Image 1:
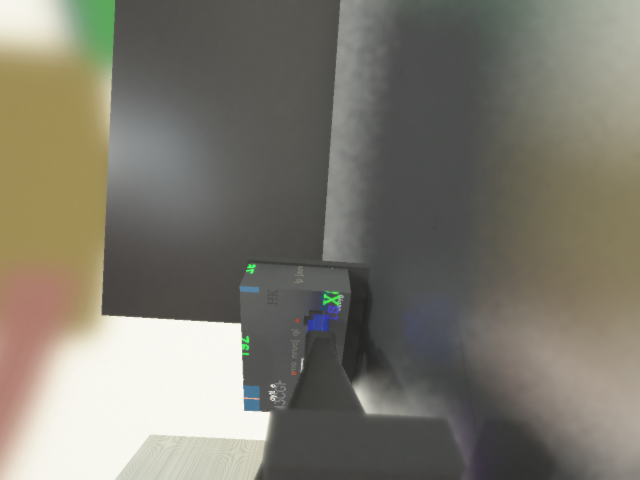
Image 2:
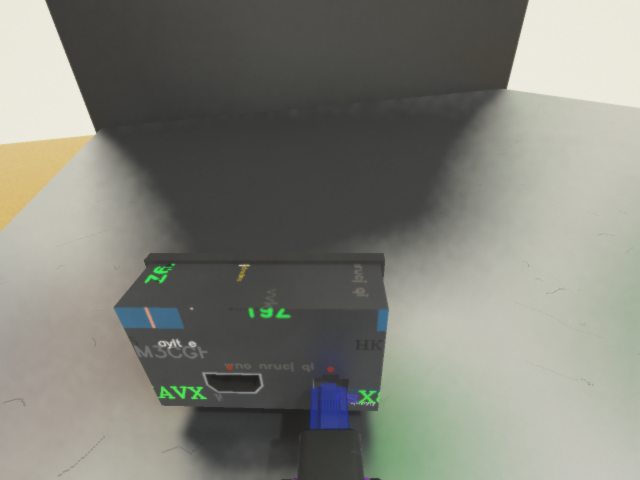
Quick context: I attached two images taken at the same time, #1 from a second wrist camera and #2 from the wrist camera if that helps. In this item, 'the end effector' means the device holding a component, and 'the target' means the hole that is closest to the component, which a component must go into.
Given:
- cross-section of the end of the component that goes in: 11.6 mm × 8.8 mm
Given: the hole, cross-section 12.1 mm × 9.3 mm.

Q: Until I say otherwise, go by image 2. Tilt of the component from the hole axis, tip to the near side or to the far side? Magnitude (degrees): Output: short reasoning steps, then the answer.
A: If it were straight, the component would be seen about 57° from end-on
It's seen about 57° from end-on
Its rear end leans 57 - 57 = 0°
So: 0°
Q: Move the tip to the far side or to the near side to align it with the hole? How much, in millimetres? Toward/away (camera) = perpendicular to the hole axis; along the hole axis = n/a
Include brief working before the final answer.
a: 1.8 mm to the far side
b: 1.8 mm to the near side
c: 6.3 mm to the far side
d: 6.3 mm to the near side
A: Image 2: tip at [328, 392], hole at [330, 385]
Image 1: tip at [319, 324], hole at [316, 321]
Let g be the gap along the axis, d the offset away from image 2's camera, and s the offset to the right in image 2
s ≈ -0.6 mm
In image 2 it looks 2.3 mm out along the axis: 0.83 g + 0.56 d = 2.3
In image 1 it looks 1.8 mm across the axis (right is positive): 1.0 d + 0.08 s = 1.8
Solving: g = 1.5 mm, d = 1.8 mm
So: b
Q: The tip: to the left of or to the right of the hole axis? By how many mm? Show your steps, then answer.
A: Tip at [328, 392], hole at [330, 385]
Gap along the axis ≈ 1.5 mm
Pushed straight in, it lands at [329, 388]
Its miss has a component of 1.8 px left
Scale that way ≈ 2.96 px/mm
Offset = 1.8 / 2.96 = 0.6 mm
So: 0.6 mm left
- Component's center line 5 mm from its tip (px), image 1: [319, 331]
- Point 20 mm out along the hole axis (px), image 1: [315, 352]
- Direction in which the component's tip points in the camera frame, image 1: [0.00, -0.38, 0.93]
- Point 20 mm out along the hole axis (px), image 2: [329, 448]
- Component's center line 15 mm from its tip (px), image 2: [329, 439]
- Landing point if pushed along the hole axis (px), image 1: [319, 322]
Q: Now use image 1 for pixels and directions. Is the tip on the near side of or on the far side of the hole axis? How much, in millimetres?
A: 0.8 mm to the far side
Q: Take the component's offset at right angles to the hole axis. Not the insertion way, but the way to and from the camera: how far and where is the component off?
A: 0.8 mm too far from the camera
